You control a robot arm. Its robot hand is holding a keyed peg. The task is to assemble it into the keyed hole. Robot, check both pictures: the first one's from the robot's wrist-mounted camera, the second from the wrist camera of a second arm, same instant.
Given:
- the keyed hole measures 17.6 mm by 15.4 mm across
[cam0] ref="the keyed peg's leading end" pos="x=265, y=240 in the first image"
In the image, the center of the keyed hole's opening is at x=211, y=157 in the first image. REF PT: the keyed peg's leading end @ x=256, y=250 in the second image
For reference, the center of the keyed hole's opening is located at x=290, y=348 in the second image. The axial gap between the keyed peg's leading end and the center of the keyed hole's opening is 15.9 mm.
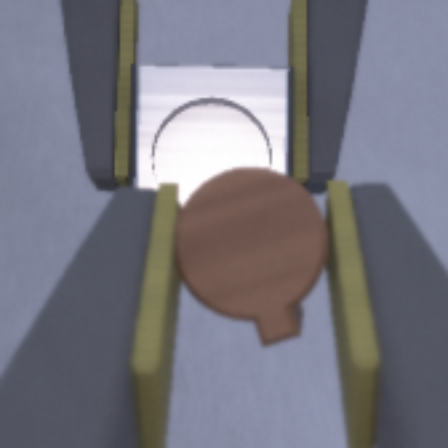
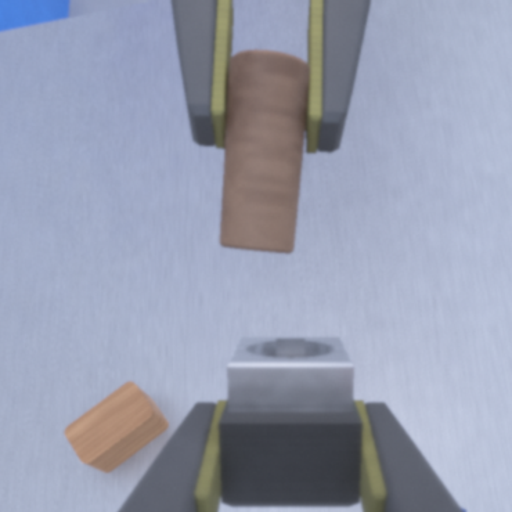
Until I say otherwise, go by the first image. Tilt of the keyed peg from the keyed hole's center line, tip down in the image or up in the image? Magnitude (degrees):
Up, 0.7°

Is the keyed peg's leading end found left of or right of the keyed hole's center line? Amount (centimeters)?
Right, 0.60 cm

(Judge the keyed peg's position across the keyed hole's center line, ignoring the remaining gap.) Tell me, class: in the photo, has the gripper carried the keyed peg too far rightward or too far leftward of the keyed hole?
It has carried it too far rightward.

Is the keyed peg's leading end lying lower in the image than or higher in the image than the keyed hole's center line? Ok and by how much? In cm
Lower, 1.07 cm

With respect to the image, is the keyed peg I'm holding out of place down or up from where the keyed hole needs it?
down

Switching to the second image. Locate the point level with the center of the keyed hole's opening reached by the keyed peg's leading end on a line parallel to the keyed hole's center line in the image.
x=258, y=337

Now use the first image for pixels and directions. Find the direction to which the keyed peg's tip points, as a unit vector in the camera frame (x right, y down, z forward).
[0.06, 0.01, 1.00]

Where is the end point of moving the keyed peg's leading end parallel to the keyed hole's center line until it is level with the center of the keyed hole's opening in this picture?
x=258, y=240

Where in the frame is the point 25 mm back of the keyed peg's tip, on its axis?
x=252, y=242

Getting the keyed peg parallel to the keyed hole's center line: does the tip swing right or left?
Left

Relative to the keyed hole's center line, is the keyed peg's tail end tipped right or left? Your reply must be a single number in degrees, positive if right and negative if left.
-5.6

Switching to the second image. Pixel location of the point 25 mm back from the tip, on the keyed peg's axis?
x=268, y=95

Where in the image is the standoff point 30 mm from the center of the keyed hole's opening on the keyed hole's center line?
x=290, y=157

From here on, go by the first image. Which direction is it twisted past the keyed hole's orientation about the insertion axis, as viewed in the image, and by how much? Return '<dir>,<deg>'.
counterclockwise,18.9

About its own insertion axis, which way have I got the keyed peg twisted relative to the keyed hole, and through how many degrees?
Counterclockwise, through 18.9 degrees.

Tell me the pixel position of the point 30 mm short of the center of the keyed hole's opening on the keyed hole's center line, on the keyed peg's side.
x=212, y=133

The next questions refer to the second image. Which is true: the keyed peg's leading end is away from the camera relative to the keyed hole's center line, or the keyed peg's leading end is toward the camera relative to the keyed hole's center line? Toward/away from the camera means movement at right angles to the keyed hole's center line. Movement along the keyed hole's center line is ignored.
Away
